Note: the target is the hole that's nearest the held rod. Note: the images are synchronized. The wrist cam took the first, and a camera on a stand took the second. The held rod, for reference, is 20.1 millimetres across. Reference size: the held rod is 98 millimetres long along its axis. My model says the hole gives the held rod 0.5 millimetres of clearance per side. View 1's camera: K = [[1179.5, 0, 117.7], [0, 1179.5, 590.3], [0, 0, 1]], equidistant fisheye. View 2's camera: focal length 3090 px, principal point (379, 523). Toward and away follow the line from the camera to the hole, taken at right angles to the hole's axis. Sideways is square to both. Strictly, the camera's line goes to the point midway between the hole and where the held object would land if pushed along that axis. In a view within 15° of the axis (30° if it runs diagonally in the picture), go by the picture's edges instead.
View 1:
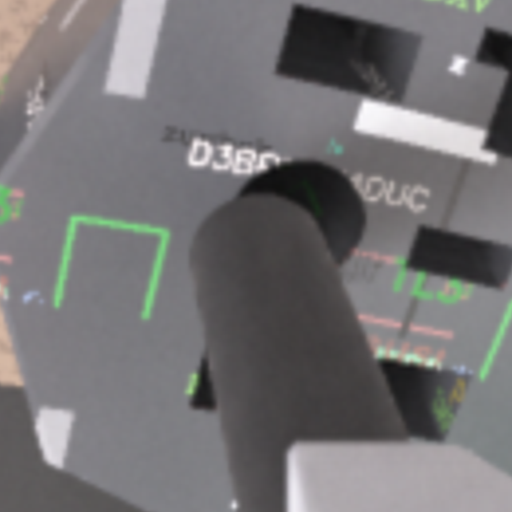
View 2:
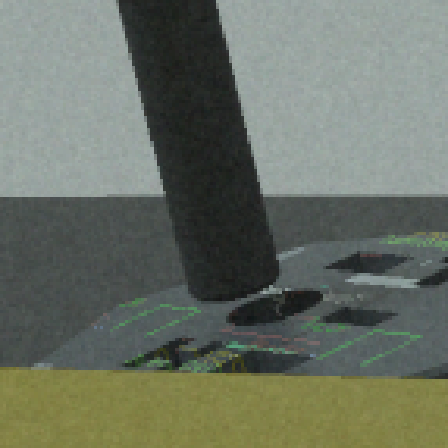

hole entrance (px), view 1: (297, 222)
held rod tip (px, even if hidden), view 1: (255, 252)
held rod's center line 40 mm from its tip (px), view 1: (299, 393)
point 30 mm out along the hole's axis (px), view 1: (337, 321)
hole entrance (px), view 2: (274, 307)
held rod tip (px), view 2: (236, 290)
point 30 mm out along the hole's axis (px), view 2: (240, 173)
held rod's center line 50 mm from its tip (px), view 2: (181, 61)
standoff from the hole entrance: 5.0 mm
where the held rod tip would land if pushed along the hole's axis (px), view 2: (242, 312)
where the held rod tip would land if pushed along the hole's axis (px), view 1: (251, 237)
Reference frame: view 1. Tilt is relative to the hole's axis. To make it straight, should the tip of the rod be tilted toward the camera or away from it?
The tip should be tilted 2° toward the camera.
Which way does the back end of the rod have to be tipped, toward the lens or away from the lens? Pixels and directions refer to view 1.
Away from the lens
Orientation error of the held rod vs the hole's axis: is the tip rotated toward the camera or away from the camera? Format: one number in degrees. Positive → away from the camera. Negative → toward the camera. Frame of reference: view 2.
-2
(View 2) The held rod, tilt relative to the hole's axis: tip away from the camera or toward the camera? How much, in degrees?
toward, 2°
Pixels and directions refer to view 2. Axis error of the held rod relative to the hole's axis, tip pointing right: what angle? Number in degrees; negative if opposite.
-1
